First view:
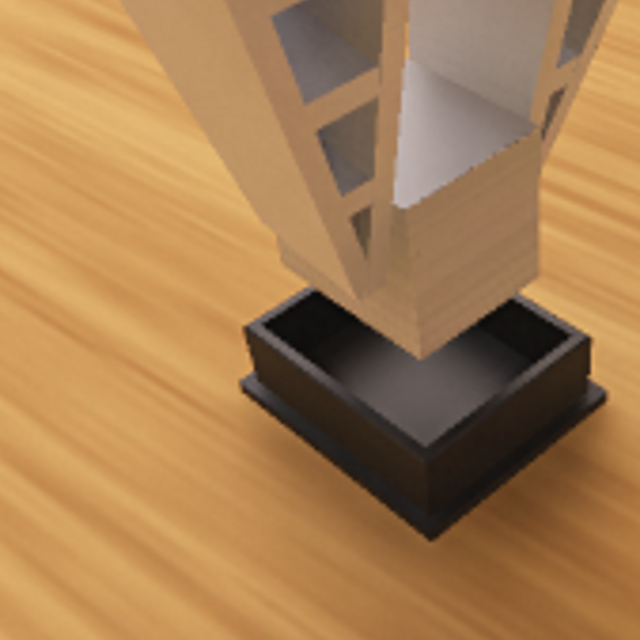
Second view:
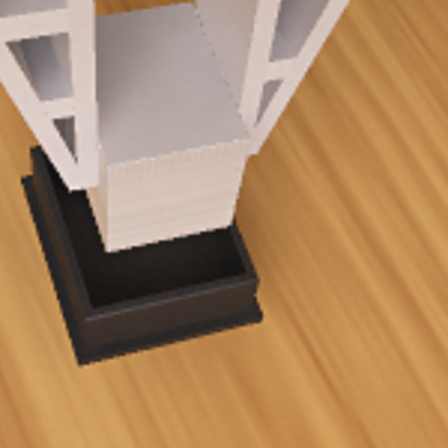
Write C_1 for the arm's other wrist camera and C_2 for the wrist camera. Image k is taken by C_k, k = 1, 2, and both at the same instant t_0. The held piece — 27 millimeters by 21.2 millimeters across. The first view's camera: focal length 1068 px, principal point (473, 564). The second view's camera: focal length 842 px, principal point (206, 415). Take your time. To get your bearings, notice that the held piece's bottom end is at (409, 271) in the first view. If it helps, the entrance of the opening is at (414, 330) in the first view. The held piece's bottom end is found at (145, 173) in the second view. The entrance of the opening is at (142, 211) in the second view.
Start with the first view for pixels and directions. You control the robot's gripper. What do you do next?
It's lined up and straight, so slide it straight in.
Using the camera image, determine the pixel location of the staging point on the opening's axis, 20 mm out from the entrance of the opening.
(401, 207)
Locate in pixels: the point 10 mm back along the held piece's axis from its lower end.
(402, 206)
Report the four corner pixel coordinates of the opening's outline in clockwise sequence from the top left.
(260, 325), (405, 232), (573, 335), (425, 447)
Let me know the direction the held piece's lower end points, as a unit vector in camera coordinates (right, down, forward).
[0.04, 0.59, 0.81]
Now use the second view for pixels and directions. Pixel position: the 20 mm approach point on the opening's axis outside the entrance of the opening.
(148, 135)
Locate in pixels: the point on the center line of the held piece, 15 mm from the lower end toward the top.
(149, 110)
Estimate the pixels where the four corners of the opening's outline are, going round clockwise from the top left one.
(41, 151), (187, 125), (247, 273), (92, 308)
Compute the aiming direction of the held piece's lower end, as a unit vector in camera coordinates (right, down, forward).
[-0.11, 0.38, 0.92]
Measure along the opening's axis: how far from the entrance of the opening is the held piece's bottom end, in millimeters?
10.3 mm
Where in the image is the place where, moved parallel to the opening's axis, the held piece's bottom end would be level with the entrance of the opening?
(142, 210)
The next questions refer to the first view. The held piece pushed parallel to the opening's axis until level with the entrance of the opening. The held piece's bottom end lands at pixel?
(415, 331)
